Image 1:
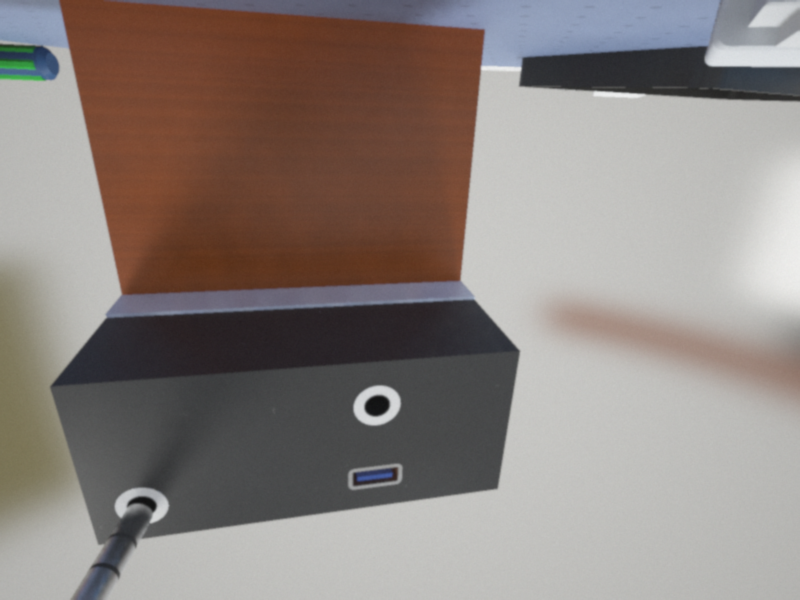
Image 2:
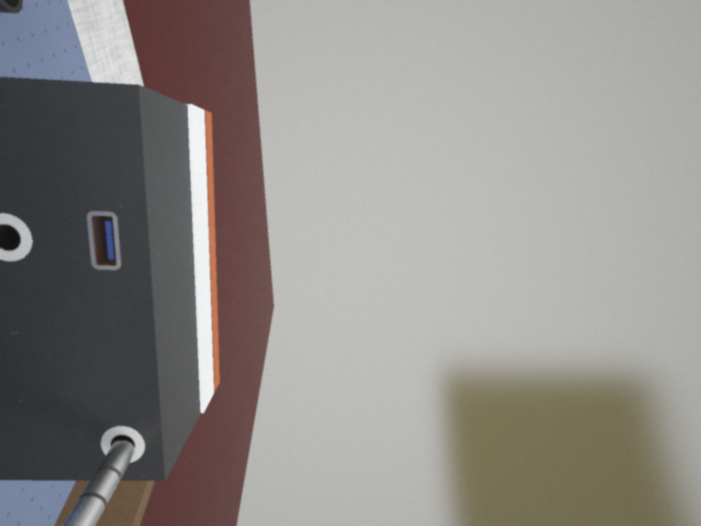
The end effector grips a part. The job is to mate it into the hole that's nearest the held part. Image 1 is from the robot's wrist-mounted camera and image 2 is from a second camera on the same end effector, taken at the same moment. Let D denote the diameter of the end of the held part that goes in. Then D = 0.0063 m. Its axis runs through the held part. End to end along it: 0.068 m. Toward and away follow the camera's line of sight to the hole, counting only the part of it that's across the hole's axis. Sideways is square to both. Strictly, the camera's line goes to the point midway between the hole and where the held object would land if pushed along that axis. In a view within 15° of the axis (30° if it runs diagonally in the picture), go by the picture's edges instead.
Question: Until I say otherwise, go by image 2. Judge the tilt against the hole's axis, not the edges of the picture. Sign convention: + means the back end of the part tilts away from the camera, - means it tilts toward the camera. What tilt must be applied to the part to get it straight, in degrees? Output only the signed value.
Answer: -8.5
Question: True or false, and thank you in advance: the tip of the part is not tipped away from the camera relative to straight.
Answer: True
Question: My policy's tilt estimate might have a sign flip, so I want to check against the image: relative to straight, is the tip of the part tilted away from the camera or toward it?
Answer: The tip is tilted toward the camera.
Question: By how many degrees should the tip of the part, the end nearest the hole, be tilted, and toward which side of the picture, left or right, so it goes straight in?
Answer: 5.6° to the right
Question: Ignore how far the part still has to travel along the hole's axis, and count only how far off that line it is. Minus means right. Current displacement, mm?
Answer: -0.8 mm
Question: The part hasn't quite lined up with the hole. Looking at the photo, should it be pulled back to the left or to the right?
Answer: It should be pulled back to the left.
